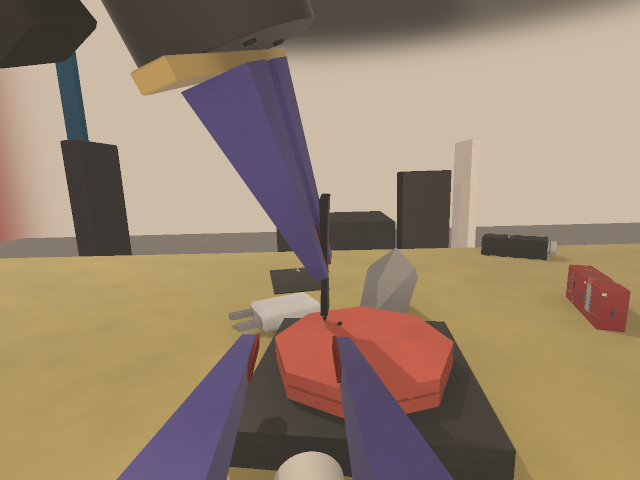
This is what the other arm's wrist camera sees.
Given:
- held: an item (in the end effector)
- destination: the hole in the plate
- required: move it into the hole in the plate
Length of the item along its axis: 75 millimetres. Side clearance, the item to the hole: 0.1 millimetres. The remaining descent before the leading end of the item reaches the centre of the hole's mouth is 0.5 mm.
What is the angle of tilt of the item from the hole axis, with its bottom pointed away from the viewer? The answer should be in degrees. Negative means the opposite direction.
20
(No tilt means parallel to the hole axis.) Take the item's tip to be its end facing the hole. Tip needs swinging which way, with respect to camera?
Toward the camera.
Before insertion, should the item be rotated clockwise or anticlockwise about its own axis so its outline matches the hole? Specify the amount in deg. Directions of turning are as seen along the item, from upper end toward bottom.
Hard to tell from this view: probably between 41° clockwise and 12° anticlockwise. I'd look again from closer, or from another side.
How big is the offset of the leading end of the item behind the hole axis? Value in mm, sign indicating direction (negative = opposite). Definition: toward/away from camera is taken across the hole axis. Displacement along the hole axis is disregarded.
4.4
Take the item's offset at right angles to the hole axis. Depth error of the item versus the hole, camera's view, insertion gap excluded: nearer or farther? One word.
farther
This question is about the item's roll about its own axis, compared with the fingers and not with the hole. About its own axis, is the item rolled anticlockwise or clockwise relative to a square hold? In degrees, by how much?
Unclear from this view: somewhere between 27° clockwise and 26° anticlockwise. A closer look or another angle would help.
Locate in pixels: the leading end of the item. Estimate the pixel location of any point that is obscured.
[324, 319]
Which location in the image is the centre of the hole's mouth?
[339, 323]
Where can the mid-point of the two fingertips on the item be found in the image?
[324, 269]
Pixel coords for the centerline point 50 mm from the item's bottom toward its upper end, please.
[324, 243]
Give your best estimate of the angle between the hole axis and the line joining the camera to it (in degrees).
66°
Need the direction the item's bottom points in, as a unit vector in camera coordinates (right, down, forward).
[0.01, 0.86, 0.50]
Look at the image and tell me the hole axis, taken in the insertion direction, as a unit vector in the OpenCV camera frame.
[0.03, 0.98, 0.18]
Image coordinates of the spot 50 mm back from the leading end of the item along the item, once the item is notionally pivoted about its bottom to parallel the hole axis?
[322, 232]
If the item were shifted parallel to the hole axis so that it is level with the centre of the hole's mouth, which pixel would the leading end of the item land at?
[324, 320]
